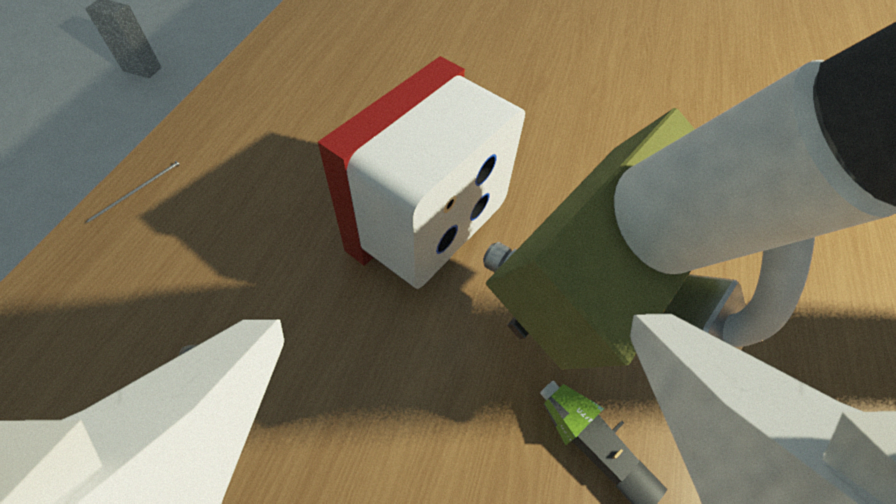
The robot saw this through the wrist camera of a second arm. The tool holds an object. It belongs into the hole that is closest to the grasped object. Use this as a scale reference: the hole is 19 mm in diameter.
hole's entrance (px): (447, 239)
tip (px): (488, 252)
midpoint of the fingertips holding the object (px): (524, 275)
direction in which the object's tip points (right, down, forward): [-0.81, -0.48, 0.33]
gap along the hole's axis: 26 mm
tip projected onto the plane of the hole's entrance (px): (455, 230)
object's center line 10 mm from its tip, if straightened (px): (501, 261)
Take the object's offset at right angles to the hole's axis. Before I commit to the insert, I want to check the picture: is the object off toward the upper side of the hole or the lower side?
It's off toward the upper side in the picture.
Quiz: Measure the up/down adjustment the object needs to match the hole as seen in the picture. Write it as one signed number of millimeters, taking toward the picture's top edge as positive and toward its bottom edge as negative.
-8 mm
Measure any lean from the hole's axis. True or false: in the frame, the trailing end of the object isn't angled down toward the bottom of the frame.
True
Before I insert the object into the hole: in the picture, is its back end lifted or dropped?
Lifted
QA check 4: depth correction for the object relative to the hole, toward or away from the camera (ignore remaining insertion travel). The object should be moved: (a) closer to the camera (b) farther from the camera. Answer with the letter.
a
